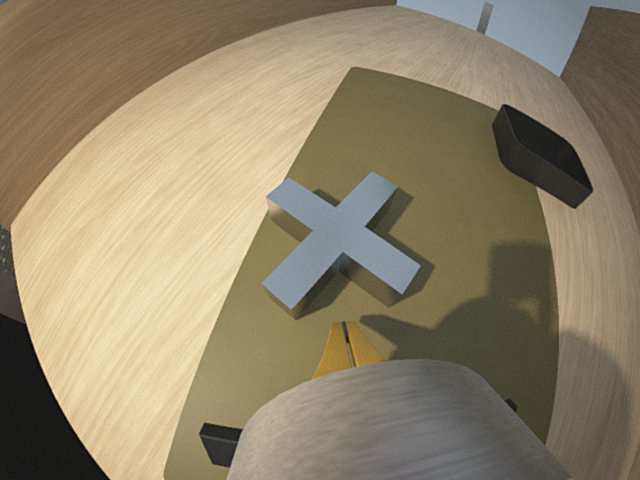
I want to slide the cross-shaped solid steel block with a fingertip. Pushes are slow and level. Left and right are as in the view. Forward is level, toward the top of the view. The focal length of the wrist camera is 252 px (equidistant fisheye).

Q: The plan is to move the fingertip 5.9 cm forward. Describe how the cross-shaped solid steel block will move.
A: It slides along with almost no turn.

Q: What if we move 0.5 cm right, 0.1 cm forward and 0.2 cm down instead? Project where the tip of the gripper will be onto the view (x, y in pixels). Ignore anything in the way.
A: (351, 322)

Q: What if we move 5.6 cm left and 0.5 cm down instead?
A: (252, 324)

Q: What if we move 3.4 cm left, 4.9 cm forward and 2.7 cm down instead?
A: (293, 267)

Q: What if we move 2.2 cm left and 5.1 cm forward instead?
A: (307, 248)

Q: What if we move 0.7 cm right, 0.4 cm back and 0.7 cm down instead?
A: (353, 332)
